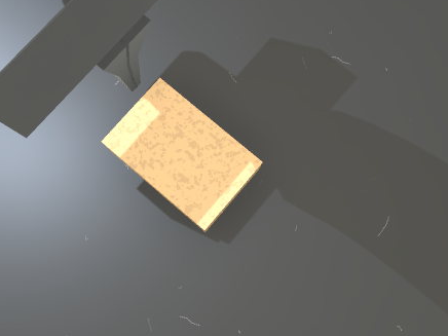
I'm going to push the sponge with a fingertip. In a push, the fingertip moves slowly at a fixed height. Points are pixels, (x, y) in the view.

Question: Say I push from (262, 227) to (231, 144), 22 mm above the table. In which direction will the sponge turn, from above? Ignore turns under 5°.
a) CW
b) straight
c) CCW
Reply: c

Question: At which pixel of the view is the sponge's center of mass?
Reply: (182, 156)

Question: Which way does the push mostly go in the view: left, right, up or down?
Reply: up
